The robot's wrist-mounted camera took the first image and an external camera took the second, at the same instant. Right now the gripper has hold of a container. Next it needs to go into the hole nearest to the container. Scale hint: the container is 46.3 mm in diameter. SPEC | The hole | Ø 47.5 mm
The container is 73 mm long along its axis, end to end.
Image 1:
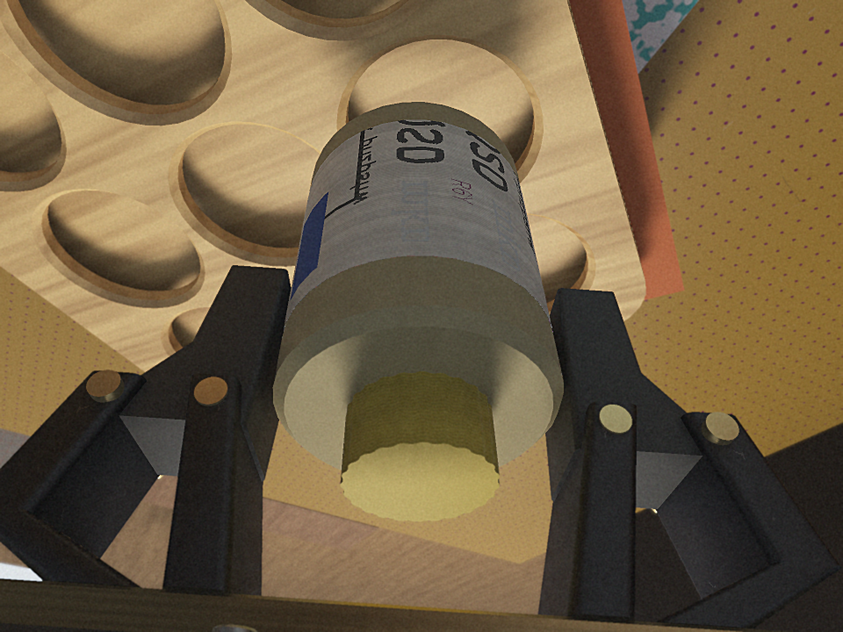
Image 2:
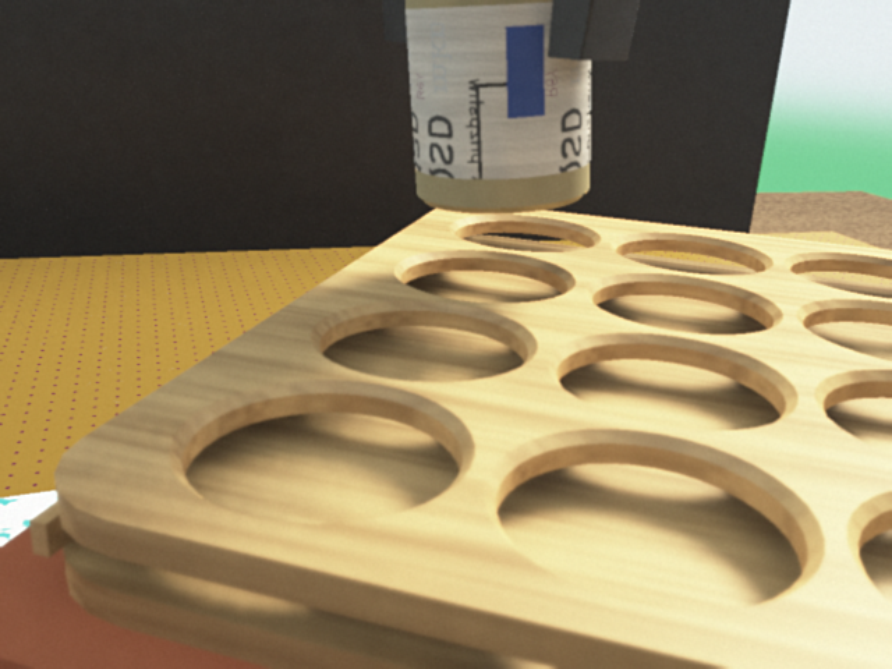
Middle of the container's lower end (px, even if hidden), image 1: (415, 194)
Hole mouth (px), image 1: (439, 136)
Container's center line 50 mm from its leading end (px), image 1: (418, 364)
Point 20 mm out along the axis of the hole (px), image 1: (436, 187)
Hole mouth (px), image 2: (484, 273)
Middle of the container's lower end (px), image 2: (502, 196)
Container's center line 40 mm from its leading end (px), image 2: (498, 40)
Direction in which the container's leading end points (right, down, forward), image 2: [0.05, 0.93, 0.36]
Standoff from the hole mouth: 23.2 mm
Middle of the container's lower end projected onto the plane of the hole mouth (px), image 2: (496, 277)
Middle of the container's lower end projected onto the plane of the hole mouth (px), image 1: (421, 134)
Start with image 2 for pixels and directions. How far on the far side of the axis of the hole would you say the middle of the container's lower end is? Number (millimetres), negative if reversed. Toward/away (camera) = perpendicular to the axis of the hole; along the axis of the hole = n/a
-3.1
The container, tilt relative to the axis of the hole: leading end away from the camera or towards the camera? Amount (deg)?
Away, 0.6 degrees
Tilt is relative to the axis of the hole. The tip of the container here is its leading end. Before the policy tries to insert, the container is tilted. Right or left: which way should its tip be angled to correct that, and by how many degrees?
Left, 5.8 degrees
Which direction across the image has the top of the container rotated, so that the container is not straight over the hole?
Left
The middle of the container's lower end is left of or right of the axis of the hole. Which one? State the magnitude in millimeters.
Right, 3.4 mm
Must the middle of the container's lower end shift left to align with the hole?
Yes
